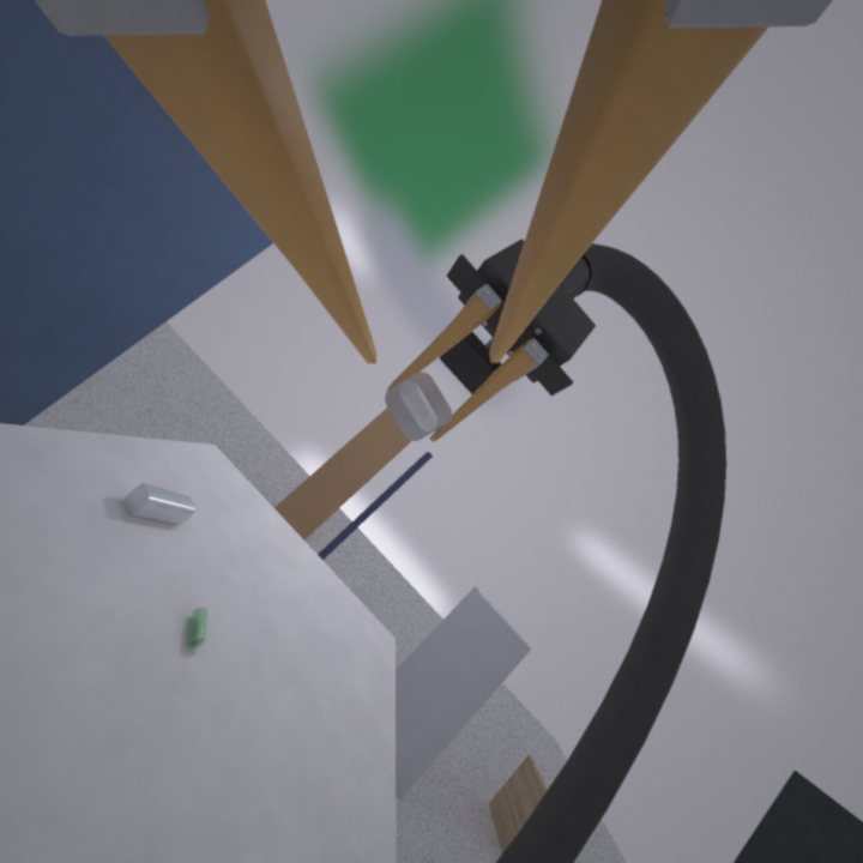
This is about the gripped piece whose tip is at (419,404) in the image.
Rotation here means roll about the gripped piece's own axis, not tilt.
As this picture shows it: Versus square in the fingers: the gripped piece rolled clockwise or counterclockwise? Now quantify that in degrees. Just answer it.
Clockwise, 11.2°
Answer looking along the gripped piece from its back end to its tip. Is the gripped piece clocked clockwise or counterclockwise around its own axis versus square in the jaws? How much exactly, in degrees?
Counterclockwise, 11.2°
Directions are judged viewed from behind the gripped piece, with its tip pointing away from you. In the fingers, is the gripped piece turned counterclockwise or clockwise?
Counterclockwise
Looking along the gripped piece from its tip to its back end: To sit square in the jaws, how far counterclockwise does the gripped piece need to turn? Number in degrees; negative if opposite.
11.2
